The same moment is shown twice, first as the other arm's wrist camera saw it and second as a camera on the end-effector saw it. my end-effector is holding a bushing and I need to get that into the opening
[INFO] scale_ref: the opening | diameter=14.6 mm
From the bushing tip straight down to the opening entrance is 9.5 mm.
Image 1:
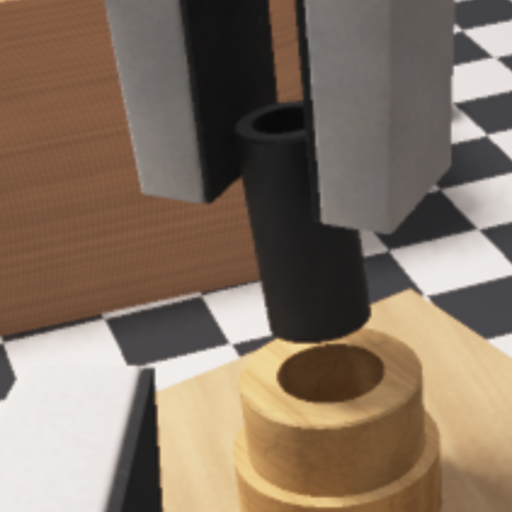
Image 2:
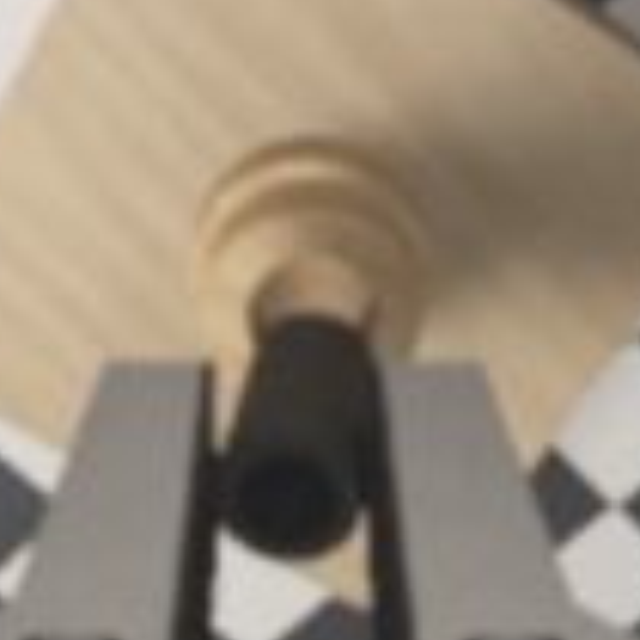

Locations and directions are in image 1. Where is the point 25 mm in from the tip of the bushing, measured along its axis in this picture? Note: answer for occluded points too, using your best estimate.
(290, 136)

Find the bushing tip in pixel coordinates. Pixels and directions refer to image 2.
(313, 371)

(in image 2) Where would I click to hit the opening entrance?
(311, 318)

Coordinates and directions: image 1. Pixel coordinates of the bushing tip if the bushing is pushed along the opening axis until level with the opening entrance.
(325, 380)

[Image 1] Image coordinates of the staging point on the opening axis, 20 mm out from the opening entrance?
(319, 240)

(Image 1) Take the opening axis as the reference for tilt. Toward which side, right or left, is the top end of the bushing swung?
left

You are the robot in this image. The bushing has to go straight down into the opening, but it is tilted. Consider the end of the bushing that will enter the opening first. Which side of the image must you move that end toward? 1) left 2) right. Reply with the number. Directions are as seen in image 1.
1

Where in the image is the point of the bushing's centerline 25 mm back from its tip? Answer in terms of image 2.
(289, 487)

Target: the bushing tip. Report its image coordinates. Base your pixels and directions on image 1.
(320, 318)

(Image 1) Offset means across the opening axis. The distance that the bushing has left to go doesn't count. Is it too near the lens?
Yes

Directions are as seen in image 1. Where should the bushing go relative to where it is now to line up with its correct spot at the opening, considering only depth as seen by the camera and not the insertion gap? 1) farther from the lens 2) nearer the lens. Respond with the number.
1

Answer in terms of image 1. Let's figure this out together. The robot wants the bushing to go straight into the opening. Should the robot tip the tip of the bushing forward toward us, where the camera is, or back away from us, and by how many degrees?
Back away from us, 4 degrees.

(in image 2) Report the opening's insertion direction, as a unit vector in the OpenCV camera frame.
[0.00, -0.48, 0.88]

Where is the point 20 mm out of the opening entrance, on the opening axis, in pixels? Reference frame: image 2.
(314, 402)

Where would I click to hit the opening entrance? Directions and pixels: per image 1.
(330, 372)

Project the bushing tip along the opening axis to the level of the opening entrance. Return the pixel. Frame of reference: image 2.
(312, 334)

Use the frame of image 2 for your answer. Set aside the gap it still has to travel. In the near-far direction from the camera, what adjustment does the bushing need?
Move it nearer the camera.

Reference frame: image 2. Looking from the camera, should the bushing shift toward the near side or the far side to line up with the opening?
Near side

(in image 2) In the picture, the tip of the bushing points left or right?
right

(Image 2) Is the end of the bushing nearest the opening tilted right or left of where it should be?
right
